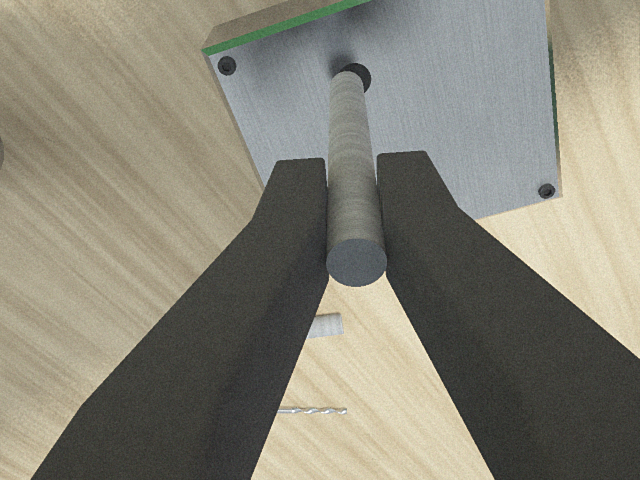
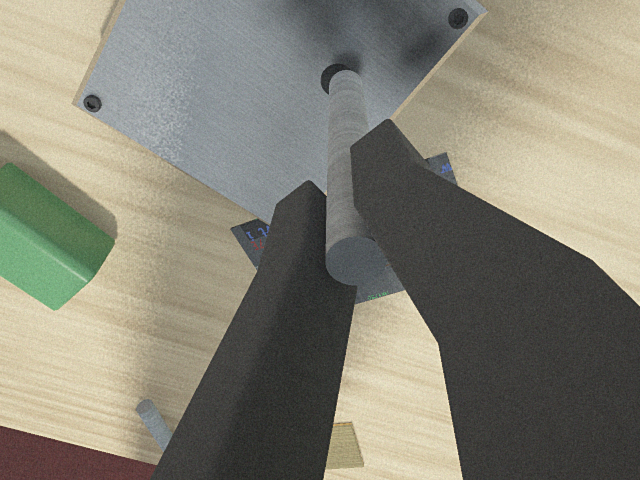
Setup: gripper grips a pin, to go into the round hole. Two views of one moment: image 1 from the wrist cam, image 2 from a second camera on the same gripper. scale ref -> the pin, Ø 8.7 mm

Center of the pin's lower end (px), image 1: (346, 88)
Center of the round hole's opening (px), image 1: (354, 80)
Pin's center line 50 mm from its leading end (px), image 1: (351, 180)
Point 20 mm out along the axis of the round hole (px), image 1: (360, 107)
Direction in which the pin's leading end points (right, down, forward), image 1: [0.02, -0.57, 0.82]
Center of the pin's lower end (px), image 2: (345, 87)
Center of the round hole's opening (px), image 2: (337, 80)
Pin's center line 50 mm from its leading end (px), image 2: (351, 179)
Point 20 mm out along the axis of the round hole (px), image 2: (334, 109)
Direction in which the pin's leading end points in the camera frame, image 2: [0.02, -0.57, 0.82]
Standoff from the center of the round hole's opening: 7.8 mm
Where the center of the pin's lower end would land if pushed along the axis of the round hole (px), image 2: (346, 76)
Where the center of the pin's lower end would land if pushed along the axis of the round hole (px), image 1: (344, 78)
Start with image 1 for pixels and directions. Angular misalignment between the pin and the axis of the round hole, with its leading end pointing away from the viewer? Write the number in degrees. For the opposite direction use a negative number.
0.7
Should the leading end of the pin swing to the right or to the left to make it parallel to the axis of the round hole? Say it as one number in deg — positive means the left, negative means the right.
2.6
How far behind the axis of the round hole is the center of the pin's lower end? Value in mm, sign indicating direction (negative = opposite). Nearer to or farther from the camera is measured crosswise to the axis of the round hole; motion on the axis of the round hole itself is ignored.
-1.1
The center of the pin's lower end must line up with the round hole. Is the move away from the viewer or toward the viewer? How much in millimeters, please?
Away, 1.1 mm
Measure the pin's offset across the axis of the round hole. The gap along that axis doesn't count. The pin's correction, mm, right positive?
2.4 mm
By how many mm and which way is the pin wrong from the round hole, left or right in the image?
2.4 mm left
